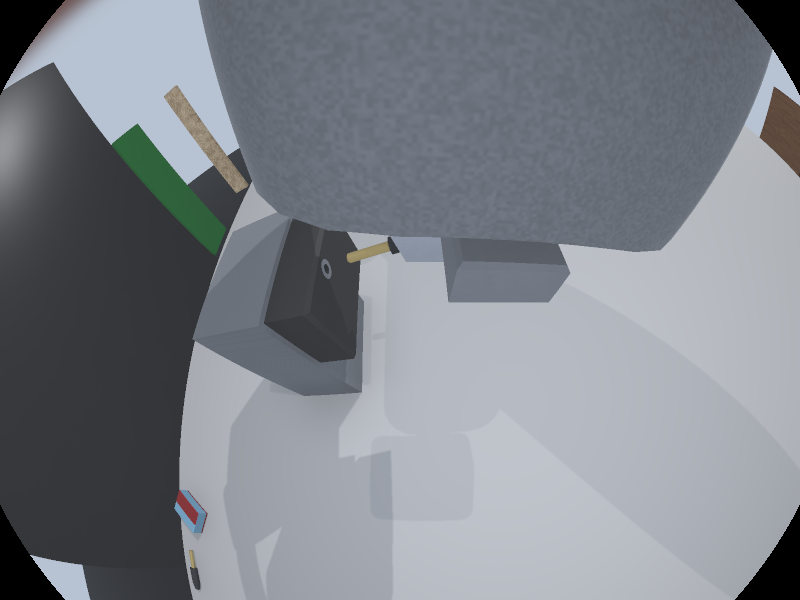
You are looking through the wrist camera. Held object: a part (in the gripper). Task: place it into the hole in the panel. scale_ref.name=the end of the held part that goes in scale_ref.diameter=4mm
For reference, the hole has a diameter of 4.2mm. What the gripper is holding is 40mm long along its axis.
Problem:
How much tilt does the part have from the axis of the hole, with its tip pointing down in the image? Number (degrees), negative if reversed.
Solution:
+3

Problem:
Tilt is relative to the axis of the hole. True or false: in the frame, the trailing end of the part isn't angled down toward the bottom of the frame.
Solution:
True

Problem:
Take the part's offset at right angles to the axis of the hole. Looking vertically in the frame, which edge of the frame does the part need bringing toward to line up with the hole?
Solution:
The bottom edge

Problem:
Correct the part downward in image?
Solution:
Yes

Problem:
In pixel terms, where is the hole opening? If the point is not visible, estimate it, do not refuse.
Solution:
[326, 268]

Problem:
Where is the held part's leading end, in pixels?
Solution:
[347, 258]

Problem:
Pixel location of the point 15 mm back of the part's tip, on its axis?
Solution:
[383, 247]

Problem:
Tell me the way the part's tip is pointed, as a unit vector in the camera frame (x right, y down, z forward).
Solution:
[-0.95, 0.24, 0.21]

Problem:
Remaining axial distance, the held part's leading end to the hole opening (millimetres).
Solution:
9.4 mm

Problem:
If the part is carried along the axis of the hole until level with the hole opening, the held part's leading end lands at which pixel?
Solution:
[327, 264]
